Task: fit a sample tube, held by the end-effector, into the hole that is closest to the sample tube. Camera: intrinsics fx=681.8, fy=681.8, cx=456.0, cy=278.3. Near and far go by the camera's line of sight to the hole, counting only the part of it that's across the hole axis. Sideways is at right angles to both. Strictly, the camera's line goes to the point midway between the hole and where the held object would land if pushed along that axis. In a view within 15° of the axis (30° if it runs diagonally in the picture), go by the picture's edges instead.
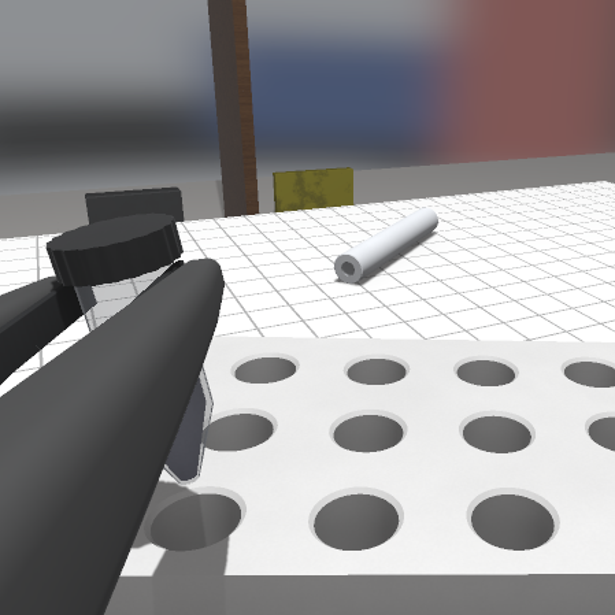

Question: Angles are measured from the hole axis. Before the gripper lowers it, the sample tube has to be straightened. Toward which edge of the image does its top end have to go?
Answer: Right
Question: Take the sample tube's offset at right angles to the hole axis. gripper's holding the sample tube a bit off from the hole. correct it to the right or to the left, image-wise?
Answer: to the right
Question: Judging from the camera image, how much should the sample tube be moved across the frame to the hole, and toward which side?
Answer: 0.6 mm toward the right
